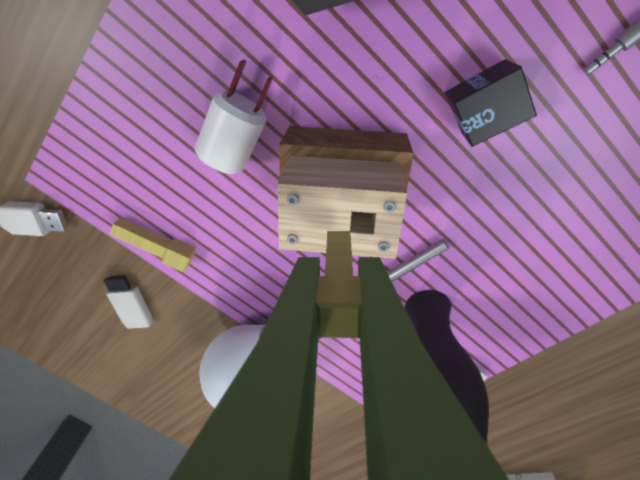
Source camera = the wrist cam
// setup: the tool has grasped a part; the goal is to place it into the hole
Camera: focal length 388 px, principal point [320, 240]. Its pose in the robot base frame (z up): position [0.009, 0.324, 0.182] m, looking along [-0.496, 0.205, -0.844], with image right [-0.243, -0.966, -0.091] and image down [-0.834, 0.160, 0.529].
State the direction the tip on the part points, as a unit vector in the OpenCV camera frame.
[0.04, -0.45, 0.89]
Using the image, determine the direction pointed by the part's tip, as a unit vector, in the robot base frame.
[-0.07, 0.07, -0.99]
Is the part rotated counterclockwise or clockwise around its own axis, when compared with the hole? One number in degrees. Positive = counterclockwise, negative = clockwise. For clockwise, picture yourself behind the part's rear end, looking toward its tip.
4
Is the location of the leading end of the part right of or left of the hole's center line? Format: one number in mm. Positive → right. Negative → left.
-8
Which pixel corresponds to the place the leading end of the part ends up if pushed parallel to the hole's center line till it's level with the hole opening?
[340, 226]
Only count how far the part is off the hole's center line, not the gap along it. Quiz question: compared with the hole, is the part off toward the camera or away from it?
Away from it
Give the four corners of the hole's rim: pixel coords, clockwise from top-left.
[351, 211], [376, 213], [373, 234], [349, 232]
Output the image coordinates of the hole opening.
[362, 223]
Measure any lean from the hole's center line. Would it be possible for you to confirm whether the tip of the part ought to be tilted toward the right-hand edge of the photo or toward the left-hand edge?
It ought to be tilted toward the right-hand edge.
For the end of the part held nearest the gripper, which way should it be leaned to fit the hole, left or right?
left
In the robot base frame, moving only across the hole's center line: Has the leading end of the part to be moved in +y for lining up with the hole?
No
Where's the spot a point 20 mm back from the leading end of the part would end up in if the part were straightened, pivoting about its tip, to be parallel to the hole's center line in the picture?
[335, 275]
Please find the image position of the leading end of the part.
[338, 241]
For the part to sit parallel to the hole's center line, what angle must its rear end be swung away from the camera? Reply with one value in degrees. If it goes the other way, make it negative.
5
